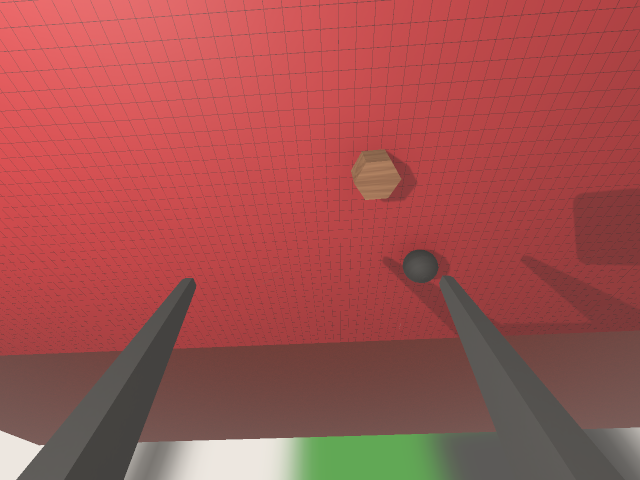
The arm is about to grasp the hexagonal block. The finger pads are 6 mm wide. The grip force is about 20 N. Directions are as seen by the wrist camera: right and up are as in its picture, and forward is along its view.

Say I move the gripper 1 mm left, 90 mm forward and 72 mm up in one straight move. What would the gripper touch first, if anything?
The hexagonal block

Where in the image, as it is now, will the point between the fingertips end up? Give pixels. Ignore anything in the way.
[317, 169]

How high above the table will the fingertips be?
16 mm
